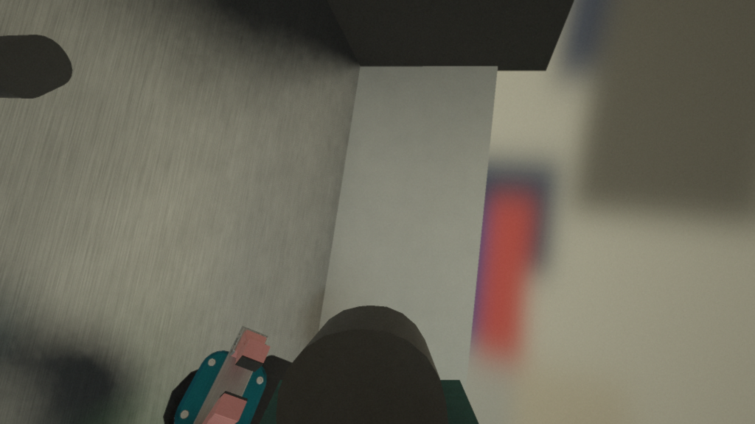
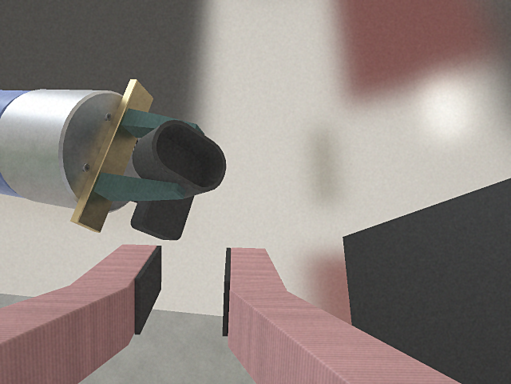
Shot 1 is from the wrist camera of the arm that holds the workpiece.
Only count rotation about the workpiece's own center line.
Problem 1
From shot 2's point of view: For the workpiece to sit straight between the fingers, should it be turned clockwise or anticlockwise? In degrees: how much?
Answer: anticlockwise, 5 deg
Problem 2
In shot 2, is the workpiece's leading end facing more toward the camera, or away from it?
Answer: toward
